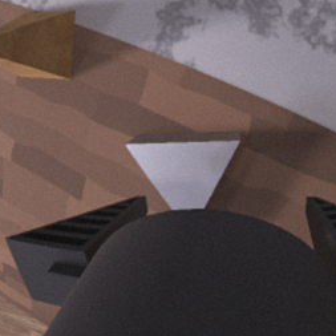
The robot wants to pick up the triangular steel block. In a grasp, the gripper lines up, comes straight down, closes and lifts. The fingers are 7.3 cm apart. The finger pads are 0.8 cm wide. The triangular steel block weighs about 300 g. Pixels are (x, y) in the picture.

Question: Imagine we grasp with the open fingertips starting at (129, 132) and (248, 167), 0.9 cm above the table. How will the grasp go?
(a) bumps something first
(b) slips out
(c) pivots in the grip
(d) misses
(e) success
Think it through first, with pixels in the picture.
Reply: Way in: clear.
The fingers overlap it by 1.2 cm from their tips.
Width at the pads: 5.8 cm
Once gripped, the pads press on it about 5° from head-on.
Weight: about 300 g
Center of mass: (187, 168), 1.4 cm horizontally from the middle of where it's gripped
The pads can hold that.
Answer: e
